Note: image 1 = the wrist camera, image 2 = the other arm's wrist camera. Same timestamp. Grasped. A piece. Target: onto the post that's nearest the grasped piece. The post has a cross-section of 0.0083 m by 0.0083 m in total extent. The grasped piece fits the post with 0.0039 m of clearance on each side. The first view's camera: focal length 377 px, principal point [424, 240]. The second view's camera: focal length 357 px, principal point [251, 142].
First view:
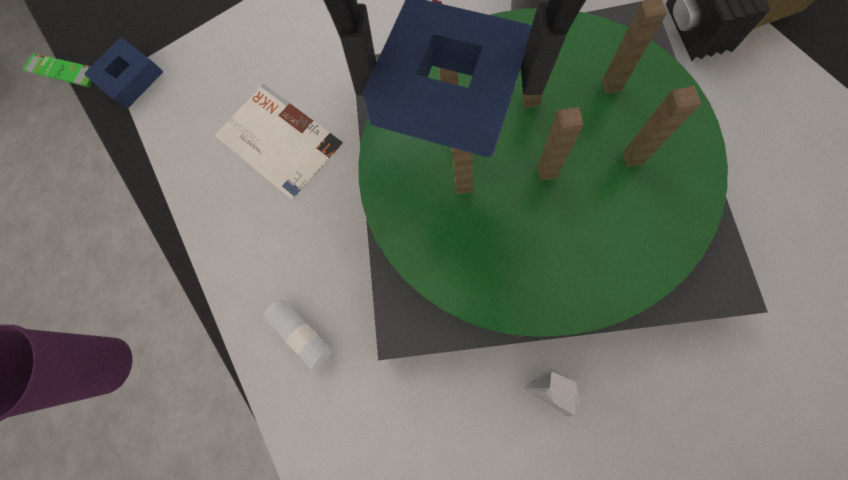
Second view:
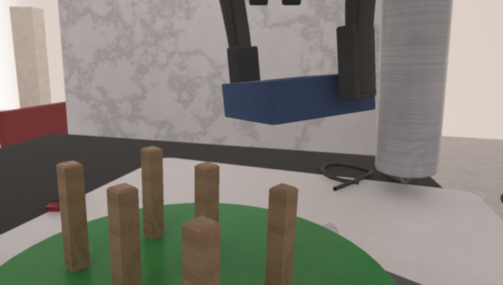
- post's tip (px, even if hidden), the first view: [460, 135]
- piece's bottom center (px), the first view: [447, 90]
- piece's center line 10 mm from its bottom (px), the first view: [449, 67]
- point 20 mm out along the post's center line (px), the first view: [458, 106]
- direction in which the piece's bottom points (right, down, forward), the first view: [0.02, 0.32, 0.95]
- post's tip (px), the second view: [283, 186]
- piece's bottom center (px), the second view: [294, 113]
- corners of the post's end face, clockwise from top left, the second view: [272, 186], [282, 183], [294, 186], [286, 190]
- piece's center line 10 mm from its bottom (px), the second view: [293, 86]
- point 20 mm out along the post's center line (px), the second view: [286, 137]
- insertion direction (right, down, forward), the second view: [-0.04, 0.98, 0.22]
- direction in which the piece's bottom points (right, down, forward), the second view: [0.09, 0.98, 0.18]
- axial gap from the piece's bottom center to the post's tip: 30 mm
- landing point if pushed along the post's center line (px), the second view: [290, 188]
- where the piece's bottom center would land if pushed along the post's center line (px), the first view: [452, 136]
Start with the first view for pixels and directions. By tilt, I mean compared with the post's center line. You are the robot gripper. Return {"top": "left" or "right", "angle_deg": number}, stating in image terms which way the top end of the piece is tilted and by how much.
{"top": "right", "angle_deg": 7}
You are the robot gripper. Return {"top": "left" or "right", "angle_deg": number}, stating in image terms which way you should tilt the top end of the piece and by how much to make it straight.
{"top": "left", "angle_deg": 7}
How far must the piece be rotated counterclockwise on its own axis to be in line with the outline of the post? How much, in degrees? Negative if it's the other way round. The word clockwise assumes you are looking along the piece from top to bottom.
+25
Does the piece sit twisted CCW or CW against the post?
It sits twisted 25° CW.
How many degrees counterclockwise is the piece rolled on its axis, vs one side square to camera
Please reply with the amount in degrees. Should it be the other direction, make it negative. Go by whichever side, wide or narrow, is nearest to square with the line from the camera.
-14
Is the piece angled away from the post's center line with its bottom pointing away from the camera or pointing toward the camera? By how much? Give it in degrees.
toward, 3°
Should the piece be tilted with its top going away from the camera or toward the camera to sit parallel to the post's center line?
toward
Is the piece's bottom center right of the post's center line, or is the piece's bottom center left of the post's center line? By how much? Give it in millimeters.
left, 3 mm
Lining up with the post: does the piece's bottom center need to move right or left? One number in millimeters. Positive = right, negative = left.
+3
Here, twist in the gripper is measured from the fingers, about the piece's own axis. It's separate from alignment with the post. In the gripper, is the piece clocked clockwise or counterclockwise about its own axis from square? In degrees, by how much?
clockwise, 18°
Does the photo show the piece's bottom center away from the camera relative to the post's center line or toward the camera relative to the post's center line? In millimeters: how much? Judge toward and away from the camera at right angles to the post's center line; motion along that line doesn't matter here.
0 mm
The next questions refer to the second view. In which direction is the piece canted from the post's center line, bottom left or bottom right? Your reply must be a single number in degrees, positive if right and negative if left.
+7
